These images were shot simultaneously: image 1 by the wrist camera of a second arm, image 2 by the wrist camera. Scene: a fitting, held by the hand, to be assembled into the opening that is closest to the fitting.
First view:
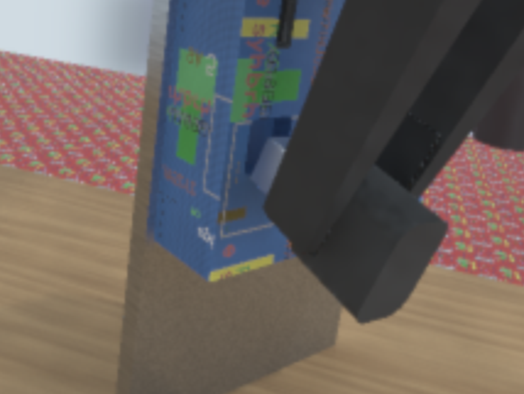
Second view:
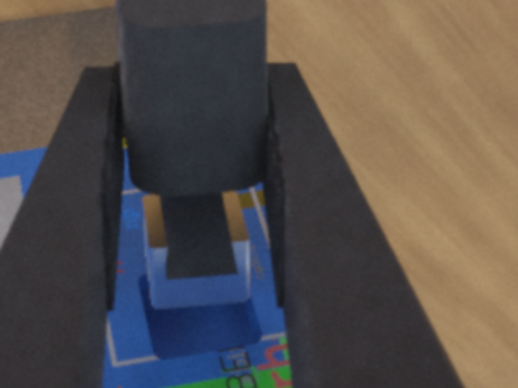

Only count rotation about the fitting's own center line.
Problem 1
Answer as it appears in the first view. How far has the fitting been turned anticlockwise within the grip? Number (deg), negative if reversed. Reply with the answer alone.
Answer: +6
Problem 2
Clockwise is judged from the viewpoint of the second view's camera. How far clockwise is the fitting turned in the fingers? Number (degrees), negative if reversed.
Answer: -6
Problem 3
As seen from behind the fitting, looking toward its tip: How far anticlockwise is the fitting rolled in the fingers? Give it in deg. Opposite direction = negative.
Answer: +6
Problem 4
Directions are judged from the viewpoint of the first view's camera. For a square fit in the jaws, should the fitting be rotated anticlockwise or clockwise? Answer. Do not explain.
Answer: clockwise
